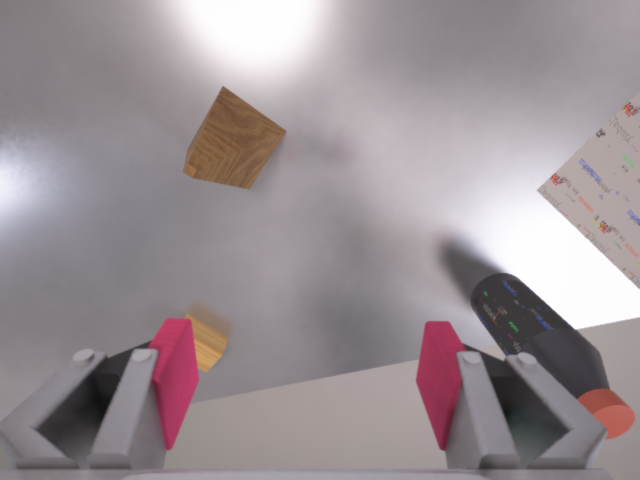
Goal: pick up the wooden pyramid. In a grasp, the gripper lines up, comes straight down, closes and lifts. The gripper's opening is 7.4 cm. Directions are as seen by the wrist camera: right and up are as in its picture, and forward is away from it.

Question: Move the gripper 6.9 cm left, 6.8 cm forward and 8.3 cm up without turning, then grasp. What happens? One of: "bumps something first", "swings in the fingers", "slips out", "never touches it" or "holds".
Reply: holds

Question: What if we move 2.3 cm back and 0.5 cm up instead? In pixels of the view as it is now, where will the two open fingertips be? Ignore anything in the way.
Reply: [166, 357] and [443, 360]

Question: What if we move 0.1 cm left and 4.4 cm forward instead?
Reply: [227, 320] and [391, 322]

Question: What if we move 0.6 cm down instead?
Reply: [196, 368] and [419, 370]

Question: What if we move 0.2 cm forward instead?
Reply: [198, 348] and [417, 350]

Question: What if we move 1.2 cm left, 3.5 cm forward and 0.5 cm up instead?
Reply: [196, 312] and [369, 314]

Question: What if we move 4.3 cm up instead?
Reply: [196, 220] and [419, 224]
